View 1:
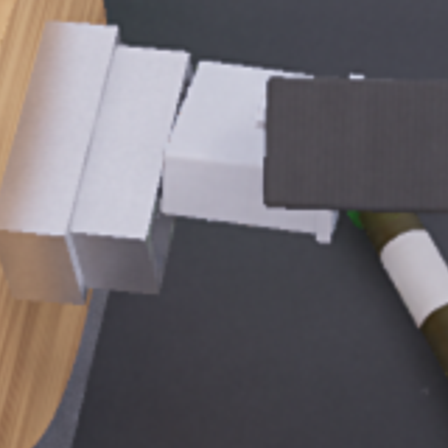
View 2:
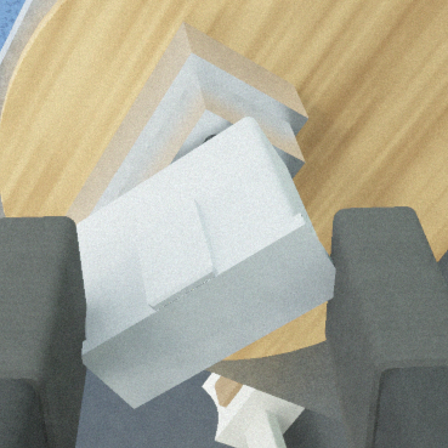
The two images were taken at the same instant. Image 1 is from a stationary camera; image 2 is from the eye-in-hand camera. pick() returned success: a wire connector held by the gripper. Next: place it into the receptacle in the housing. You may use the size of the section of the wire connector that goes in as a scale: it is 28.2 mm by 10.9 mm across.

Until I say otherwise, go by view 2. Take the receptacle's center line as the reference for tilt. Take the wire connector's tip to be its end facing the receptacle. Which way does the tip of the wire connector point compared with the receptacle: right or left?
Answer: Left
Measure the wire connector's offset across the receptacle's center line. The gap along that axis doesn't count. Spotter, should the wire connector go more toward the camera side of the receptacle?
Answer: No
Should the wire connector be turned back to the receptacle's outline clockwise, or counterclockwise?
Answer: counterclockwise
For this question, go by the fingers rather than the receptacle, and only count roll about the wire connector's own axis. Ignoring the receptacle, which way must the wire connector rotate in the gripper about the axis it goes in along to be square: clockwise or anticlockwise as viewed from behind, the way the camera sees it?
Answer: clockwise
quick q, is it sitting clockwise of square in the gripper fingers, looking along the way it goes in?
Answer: no
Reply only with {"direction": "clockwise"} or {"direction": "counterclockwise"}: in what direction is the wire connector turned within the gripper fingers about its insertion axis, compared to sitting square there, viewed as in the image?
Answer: {"direction": "counterclockwise"}
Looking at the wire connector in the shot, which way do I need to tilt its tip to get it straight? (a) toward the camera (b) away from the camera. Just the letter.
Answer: b
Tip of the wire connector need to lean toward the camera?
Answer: No
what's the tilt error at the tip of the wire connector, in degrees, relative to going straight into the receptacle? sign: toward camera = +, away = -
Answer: +2°
